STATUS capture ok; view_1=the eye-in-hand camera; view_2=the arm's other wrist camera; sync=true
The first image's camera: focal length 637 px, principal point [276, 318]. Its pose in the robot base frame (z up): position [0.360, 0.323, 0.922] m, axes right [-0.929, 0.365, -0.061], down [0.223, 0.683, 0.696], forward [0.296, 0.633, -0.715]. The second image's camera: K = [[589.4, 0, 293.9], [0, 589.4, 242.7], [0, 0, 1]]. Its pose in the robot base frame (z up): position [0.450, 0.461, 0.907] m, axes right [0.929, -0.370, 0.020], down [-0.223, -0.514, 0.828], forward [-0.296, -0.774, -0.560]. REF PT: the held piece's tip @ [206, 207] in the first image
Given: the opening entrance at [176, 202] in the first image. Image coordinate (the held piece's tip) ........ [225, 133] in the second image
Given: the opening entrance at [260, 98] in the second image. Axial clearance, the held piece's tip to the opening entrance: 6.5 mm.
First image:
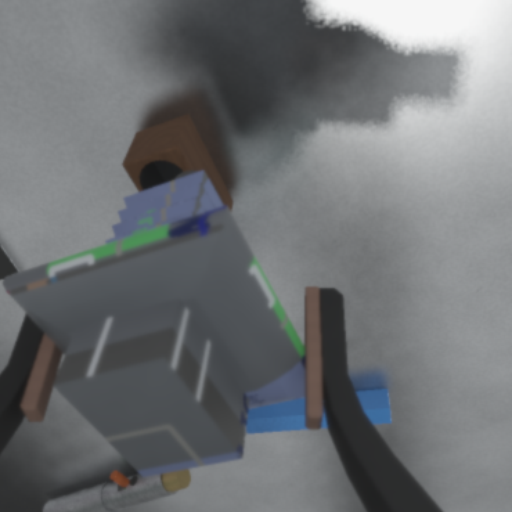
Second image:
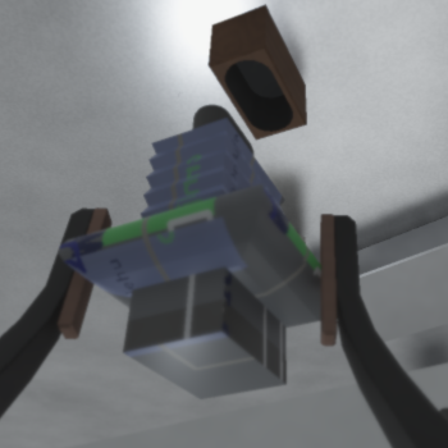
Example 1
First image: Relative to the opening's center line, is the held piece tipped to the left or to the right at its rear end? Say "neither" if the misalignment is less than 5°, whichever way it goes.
neither

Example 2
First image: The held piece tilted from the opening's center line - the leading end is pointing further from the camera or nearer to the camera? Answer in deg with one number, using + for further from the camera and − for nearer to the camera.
0

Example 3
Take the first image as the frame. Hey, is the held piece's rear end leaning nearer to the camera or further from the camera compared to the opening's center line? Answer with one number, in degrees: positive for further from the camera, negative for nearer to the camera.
0

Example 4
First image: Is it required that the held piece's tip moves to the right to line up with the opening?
no

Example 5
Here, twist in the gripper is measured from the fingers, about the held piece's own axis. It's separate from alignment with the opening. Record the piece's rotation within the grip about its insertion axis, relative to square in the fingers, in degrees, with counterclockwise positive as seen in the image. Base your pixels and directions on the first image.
+24°

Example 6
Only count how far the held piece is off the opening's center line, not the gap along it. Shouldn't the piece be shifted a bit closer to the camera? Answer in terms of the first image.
No

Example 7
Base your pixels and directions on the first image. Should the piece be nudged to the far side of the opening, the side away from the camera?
Yes
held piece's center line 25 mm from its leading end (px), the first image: [185, 291]
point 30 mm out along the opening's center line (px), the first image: [146, 300]
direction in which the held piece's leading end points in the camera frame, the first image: [0.06, -0.70, 0.72]
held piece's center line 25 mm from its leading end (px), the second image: [218, 230]
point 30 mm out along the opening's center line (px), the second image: [258, 211]
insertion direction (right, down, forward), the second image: [-0.02, -0.83, 0.56]
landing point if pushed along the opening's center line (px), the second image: [226, 111]
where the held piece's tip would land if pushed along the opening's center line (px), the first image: [210, 188]
